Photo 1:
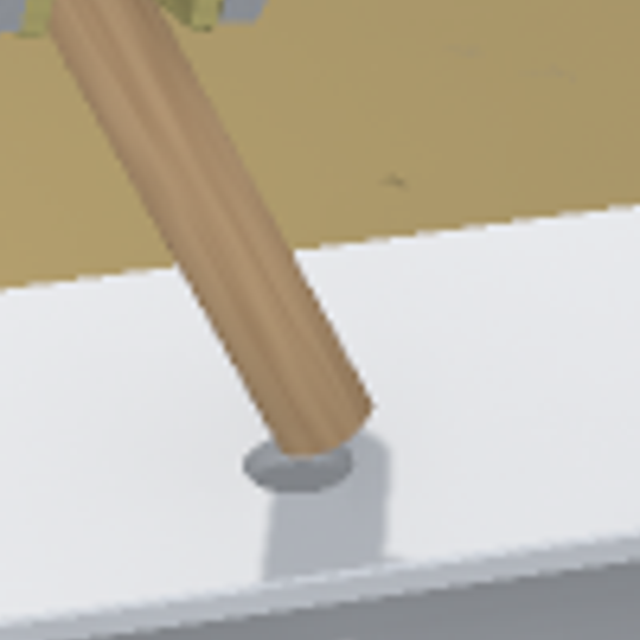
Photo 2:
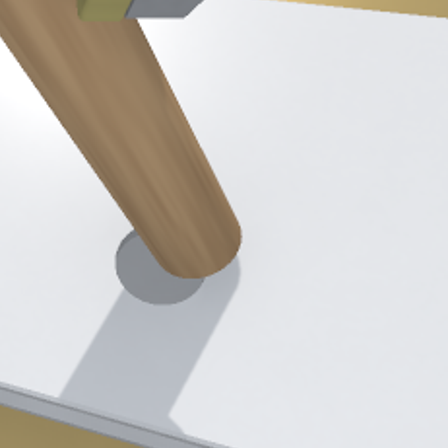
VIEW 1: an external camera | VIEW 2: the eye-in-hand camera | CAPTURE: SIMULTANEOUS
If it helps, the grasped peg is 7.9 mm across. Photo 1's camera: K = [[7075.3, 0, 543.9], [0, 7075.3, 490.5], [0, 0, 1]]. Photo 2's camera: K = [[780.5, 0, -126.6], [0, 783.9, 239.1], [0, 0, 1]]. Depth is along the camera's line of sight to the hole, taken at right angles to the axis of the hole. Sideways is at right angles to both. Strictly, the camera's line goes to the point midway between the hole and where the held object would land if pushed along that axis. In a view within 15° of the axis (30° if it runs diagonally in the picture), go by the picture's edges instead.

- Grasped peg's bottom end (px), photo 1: [325, 423]
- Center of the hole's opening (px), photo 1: [298, 463]
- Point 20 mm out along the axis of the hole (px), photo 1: [290, 235]
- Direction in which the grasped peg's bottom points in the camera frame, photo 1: [0.40, 0.76, 0.51]
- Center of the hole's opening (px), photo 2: [160, 263]
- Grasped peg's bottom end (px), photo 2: [196, 240]
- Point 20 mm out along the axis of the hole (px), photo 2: [182, 176]
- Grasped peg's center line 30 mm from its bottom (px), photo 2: [71, 32]
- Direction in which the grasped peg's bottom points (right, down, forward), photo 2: [0.56, 0.47, 0.68]
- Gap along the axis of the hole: 1.7 mm
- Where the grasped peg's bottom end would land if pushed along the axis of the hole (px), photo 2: [194, 246]
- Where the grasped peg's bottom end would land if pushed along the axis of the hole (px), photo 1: [325, 443]

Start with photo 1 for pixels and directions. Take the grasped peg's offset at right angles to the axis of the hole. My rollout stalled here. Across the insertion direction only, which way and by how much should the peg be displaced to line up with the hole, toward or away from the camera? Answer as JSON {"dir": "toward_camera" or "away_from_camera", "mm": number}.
{"dir": "toward_camera", "mm": 2.8}

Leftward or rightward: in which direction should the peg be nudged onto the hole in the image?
Leftward

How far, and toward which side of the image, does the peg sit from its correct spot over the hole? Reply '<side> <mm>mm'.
right 2.1mm

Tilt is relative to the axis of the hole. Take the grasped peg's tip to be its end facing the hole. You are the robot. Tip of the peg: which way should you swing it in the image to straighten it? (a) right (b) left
b

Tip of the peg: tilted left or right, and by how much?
Right by 23°

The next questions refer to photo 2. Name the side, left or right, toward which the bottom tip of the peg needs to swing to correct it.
left

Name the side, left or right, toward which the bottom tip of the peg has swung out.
right
